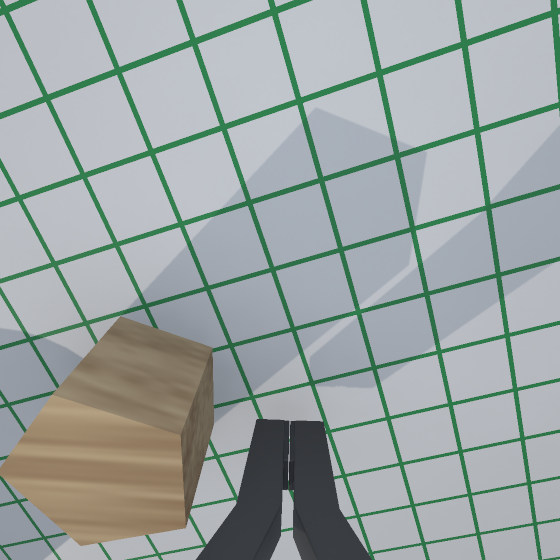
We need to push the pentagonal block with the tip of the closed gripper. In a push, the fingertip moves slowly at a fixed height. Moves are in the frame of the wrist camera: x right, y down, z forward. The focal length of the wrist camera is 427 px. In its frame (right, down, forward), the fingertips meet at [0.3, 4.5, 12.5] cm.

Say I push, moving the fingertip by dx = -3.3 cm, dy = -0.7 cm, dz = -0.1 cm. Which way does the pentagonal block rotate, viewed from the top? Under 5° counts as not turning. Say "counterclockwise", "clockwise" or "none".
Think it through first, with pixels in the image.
The push goes from [289, 434] to [175, 412].
In the image, it goes mostly left.
The center of mass is at [129, 424]. Projected to the push's height, it's at [139, 404].
The push's line passes through the center of mass.
Pushing left, through the center of mass, slides it with almost no turn.
Answer: none

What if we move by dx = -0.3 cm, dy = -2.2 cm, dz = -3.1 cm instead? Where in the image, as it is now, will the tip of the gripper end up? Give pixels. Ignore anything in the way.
[280, 385]
